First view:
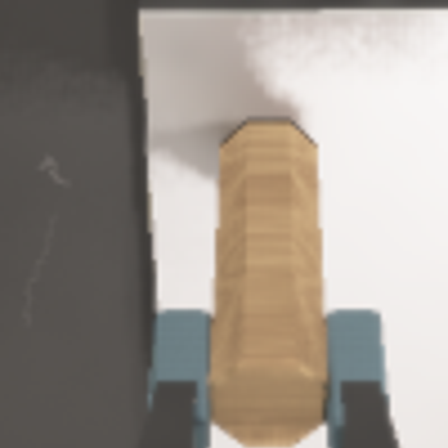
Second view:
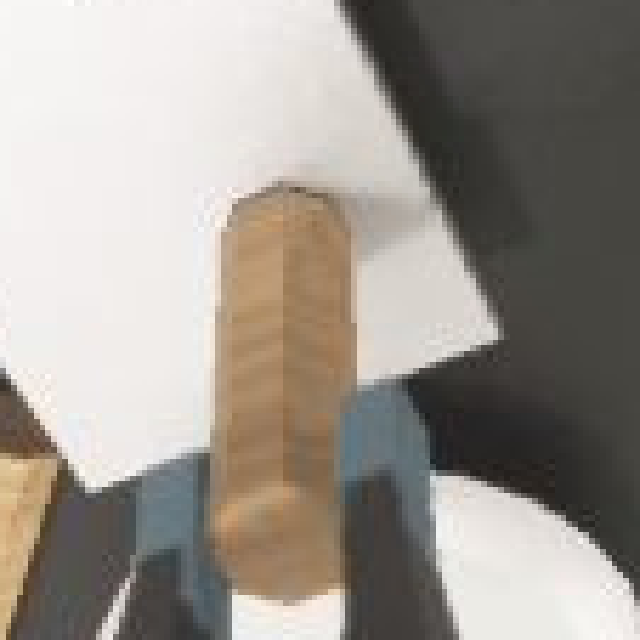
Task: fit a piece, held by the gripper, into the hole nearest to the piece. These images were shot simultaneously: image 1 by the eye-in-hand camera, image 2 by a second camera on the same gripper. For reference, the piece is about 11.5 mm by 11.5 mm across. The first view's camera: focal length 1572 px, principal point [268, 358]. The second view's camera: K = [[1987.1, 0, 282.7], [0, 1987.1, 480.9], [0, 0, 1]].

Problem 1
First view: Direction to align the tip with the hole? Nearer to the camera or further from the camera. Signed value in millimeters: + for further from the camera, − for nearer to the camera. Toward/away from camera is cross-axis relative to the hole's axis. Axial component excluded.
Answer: 0.0
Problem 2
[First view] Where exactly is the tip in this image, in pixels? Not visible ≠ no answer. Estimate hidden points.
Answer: [268, 162]
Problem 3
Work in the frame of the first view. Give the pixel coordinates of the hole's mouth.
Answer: [268, 161]
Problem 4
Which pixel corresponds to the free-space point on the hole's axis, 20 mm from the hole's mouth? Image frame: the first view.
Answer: [269, 259]
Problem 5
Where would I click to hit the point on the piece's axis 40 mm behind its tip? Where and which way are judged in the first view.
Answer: [268, 378]
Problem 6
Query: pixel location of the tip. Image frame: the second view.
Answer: [285, 241]
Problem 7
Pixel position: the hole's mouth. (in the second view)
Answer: [285, 241]
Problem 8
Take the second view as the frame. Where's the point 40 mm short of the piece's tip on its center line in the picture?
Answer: [285, 515]
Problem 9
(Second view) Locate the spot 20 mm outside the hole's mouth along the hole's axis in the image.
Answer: [284, 365]
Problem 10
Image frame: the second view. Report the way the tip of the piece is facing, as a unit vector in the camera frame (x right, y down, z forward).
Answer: [0.00, -0.63, 0.78]
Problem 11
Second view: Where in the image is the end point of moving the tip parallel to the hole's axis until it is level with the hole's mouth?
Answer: [285, 240]
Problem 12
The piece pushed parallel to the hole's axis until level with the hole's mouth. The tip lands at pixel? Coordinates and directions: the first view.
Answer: [268, 161]
